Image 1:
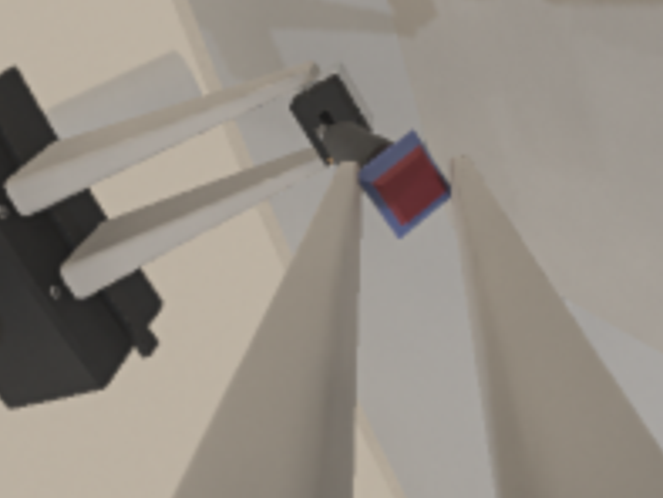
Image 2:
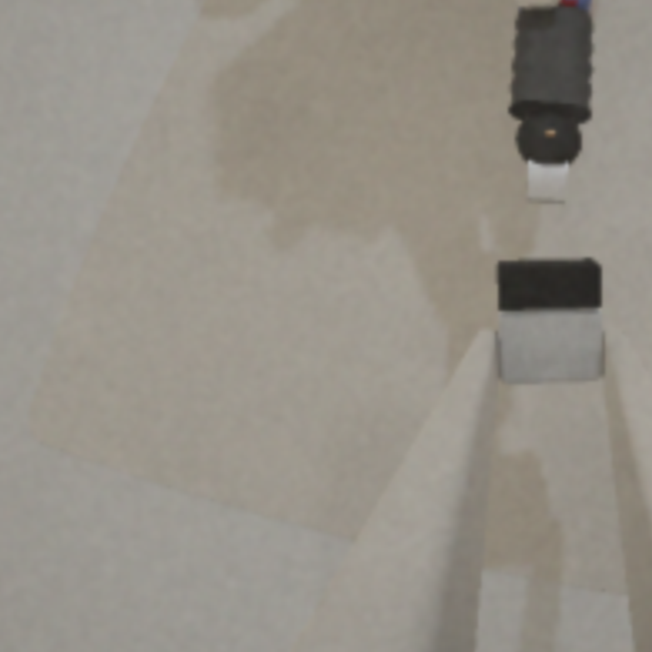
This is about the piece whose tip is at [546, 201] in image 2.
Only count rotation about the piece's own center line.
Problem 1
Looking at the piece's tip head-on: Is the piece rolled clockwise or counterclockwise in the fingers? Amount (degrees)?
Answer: clockwise, 30.3°
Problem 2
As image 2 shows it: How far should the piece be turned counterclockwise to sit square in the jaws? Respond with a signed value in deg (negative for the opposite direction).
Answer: 30.3
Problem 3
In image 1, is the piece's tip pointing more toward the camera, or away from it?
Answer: away
